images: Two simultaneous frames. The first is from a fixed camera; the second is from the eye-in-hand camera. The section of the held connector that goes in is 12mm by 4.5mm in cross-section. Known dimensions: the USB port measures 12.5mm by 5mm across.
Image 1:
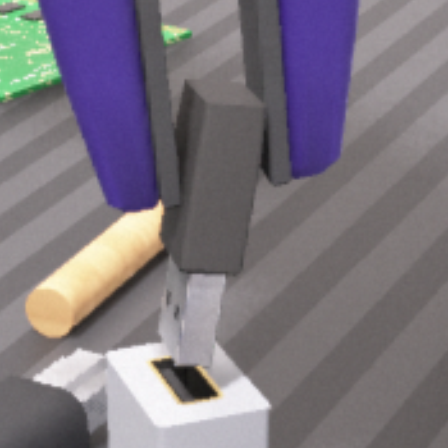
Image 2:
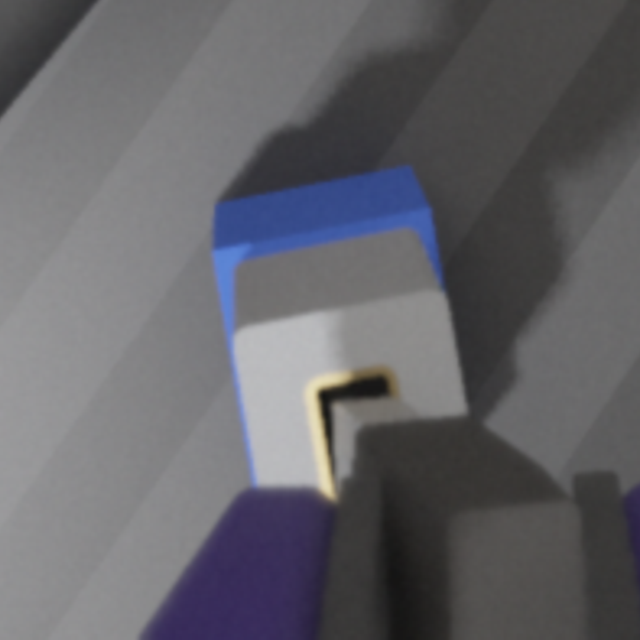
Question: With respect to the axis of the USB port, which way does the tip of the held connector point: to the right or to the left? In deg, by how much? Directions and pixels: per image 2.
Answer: Left, 11°
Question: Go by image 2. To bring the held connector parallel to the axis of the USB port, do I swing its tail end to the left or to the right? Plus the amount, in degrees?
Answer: Left, 11°
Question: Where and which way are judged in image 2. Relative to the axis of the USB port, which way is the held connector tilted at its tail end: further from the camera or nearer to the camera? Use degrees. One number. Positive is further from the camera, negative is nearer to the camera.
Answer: -3
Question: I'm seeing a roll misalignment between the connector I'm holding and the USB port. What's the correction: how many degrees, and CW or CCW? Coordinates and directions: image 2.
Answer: 9° CCW
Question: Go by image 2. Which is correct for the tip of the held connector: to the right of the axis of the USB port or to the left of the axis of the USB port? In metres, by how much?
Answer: 0.000 m
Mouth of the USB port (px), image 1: (184, 378)
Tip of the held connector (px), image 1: (183, 349)
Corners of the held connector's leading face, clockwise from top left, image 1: (157, 331), (191, 333), (211, 367), (175, 366)
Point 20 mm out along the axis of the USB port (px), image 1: (183, 230)
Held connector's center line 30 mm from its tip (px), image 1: (221, 109)
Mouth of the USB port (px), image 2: (367, 473)
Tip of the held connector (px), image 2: (370, 495)
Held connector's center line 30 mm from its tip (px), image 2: (508, 633)
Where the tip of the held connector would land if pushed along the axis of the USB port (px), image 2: (366, 474)
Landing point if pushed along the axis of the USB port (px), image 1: (183, 379)
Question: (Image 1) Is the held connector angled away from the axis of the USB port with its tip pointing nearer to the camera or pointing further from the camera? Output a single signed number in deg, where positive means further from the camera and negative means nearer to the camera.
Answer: -7
